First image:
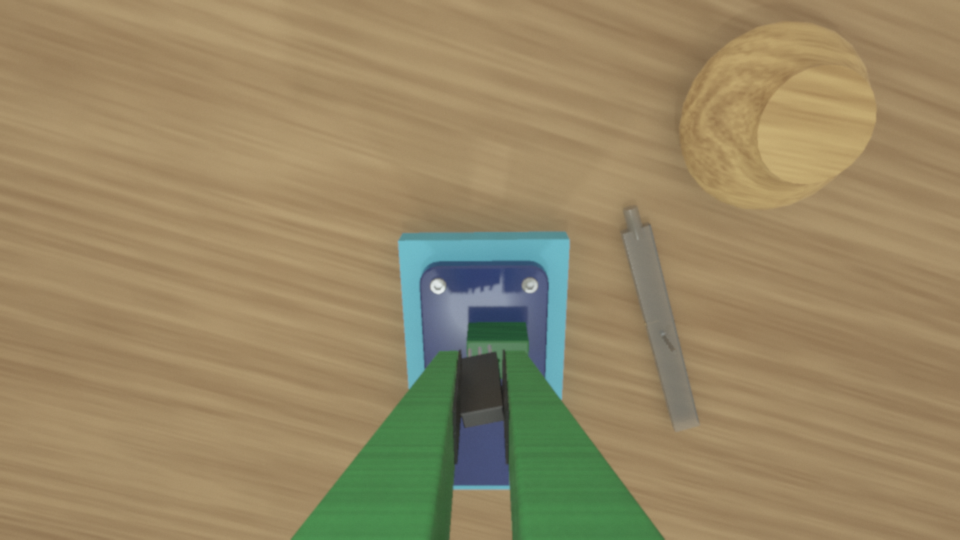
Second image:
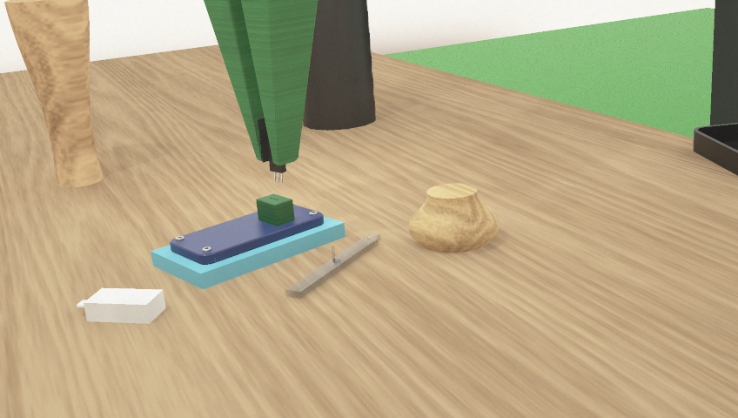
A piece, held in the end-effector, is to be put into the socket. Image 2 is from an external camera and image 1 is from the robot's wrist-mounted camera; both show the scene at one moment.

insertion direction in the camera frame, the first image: [0.01, -0.34, 0.94]
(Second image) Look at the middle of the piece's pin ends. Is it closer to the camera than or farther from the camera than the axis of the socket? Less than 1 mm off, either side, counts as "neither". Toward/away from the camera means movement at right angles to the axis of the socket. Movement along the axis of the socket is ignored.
farther
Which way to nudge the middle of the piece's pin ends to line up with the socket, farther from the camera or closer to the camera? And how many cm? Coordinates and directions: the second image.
0.8 cm closer
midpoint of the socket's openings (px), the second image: (274, 199)
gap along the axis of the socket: 0.7 cm
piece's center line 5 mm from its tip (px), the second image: (278, 173)
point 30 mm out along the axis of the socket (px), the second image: (267, 144)
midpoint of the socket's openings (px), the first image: (497, 360)
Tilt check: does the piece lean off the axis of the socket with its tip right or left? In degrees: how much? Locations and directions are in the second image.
1° left
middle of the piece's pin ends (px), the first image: (479, 348)
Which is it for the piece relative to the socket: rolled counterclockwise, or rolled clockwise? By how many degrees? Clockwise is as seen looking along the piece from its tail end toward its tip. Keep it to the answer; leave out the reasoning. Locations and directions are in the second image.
11° counterclockwise
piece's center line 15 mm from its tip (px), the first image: (481, 380)
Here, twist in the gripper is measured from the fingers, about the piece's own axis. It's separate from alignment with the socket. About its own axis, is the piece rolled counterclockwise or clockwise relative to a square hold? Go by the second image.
counterclockwise
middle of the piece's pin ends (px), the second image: (279, 182)
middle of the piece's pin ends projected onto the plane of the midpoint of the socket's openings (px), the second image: (280, 193)
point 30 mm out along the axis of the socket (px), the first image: (500, 432)
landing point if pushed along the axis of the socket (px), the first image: (480, 336)
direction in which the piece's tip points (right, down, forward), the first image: [-0.03, -0.34, 0.94]
